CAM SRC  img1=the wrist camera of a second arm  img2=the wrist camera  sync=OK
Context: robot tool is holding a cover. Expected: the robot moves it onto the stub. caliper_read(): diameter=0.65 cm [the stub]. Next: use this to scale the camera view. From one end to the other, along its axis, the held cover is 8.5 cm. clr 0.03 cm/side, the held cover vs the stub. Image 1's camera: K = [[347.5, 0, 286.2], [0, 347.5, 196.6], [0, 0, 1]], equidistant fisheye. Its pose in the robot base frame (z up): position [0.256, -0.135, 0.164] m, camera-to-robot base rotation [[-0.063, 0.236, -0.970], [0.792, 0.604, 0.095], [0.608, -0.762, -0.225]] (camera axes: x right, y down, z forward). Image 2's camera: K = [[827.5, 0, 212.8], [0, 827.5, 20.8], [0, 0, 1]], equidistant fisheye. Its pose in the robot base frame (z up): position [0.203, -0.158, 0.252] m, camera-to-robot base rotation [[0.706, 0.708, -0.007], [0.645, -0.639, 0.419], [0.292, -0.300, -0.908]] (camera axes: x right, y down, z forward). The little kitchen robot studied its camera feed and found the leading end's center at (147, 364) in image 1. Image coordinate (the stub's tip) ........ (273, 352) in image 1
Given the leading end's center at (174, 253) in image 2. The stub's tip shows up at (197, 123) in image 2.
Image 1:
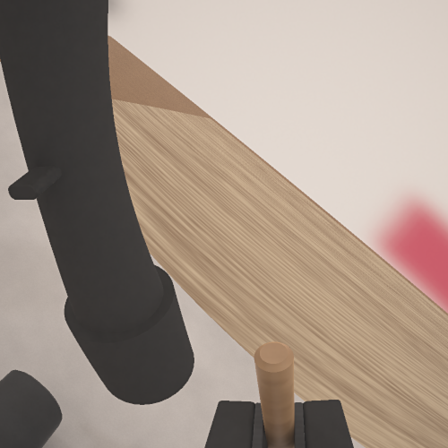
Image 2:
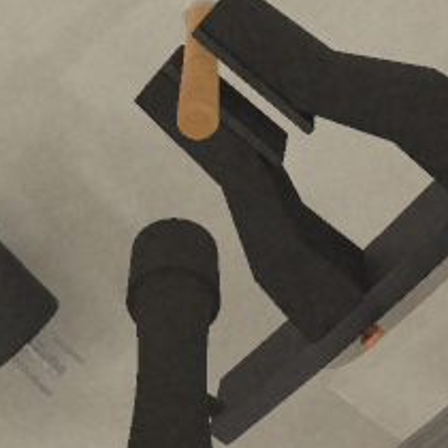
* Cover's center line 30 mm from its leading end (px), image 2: (171, 385)
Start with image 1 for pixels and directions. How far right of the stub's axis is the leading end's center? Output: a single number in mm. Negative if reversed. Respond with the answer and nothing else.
-19
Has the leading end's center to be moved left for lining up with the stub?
No
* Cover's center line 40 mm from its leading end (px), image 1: (53, 39)
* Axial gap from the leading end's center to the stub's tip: 8 mm
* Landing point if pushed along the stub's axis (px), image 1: (162, 394)
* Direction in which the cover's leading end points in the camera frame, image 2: [-0.03, -0.31, 0.95]
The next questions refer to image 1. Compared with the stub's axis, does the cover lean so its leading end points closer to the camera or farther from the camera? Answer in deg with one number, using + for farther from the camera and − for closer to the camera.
+2.0
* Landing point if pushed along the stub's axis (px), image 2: (177, 226)
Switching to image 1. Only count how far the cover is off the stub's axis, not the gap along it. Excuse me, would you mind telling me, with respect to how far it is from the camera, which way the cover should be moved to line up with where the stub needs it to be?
Farther from the camera
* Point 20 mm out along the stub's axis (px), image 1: (267, 254)
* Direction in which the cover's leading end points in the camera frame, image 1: [0.01, 0.88, 0.47]
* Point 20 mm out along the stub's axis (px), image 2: (193, 186)
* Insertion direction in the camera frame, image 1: [0.02, 0.90, 0.44]
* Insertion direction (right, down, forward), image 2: [0.01, -0.30, 0.95]
